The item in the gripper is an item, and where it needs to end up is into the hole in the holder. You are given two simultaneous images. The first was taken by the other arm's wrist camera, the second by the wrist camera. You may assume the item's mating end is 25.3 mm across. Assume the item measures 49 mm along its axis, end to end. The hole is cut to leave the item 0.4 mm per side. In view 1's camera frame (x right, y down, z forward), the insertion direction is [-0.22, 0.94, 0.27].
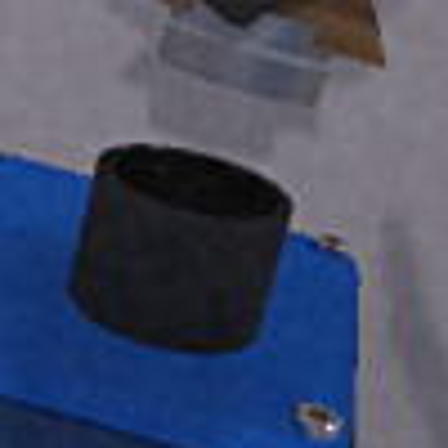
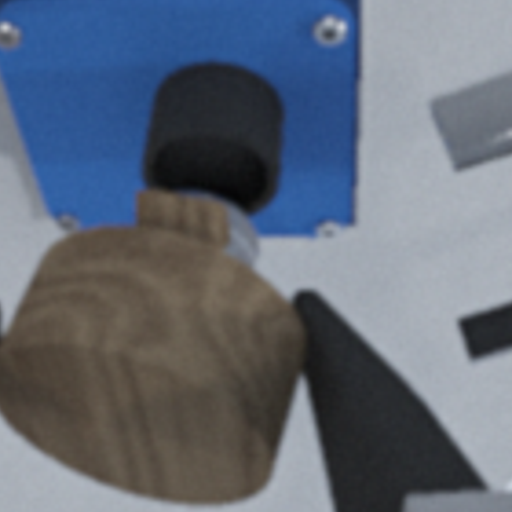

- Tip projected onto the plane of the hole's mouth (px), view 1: [209, 186]
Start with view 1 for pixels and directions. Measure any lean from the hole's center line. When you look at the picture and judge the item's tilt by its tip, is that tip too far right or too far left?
The tip is too far left.
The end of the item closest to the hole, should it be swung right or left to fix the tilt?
It should be swung right.
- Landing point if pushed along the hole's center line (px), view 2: [210, 171]
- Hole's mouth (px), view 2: [209, 178]
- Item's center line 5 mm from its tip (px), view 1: [245, 50]
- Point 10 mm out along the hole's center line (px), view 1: [210, 121]
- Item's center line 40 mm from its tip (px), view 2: [141, 392]
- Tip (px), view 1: [236, 82]
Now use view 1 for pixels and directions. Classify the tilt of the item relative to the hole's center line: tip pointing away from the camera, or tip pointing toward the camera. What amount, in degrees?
Toward, 10 degrees
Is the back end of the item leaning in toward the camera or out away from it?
away
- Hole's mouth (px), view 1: [195, 182]
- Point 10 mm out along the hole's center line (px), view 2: [205, 213]
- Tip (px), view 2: [202, 231]
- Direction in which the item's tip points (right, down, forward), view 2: [0.33, -0.80, 0.51]
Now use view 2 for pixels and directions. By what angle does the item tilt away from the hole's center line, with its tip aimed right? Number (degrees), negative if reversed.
+10
